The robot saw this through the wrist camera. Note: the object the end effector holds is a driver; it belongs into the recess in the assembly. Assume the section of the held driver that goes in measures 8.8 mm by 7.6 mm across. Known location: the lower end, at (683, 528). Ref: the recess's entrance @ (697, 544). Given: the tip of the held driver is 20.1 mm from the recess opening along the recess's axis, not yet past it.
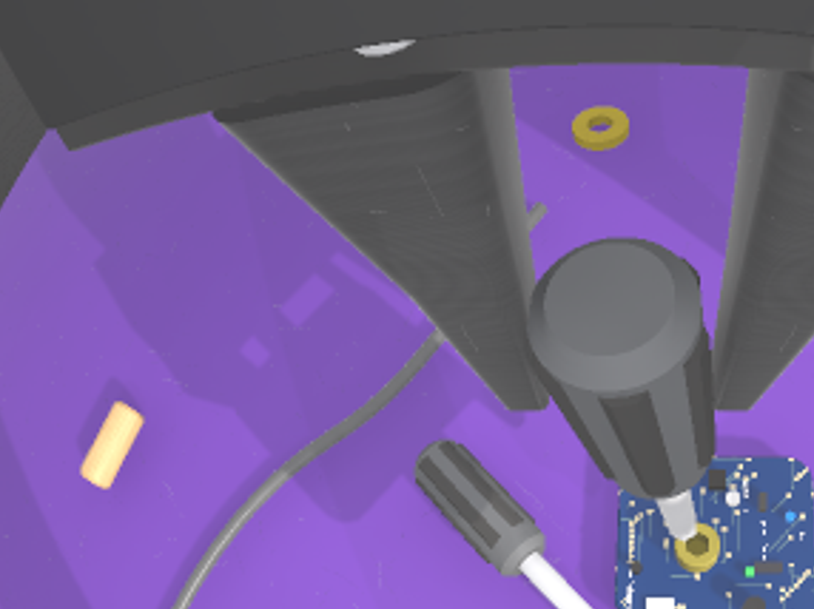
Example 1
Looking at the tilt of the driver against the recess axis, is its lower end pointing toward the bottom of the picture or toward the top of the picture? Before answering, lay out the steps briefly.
Lower end at (683, 528)
50 mm back along its center line: (670, 488)
If it were straight, that would be at (684, 474)
The difference has a component of 13.2 px toward the bottom of the picture
At about 3.95 px/mm, that's 13.2 / 3.95 = 3.3 mm
Its rear end leans asin(3.3 / 50) = 4° that way, so its lower end points toward the top of the picture
Answer: up

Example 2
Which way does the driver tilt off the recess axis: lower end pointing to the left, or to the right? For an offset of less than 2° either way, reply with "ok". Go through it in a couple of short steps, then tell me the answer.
Lower end at (683, 528)
50 mm back along its center line: (670, 488)
If it were straight, that would be at (684, 474)
The difference has a component of 13.8 px to the left
At about 4.17 px/mm, that's 13.8 / 4.17 = 3.3 mm
Its rear end leans asin(3.3 / 50) = 4° that way, so its lower end points to the right
Answer: right

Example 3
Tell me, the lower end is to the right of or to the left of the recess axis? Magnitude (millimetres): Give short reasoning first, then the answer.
Lower end at (683, 528), recess at (697, 544)
Gap along the axis ≈ 20.1 mm
Pushed straight in, it lands at (683, 543)
Its miss has a component of 14.2 px to the left
Scale that way ≈ 2.95 px/mm
Offset = 14.2 / 2.95 = 4.8 mm
Answer: left, 4.8 mm
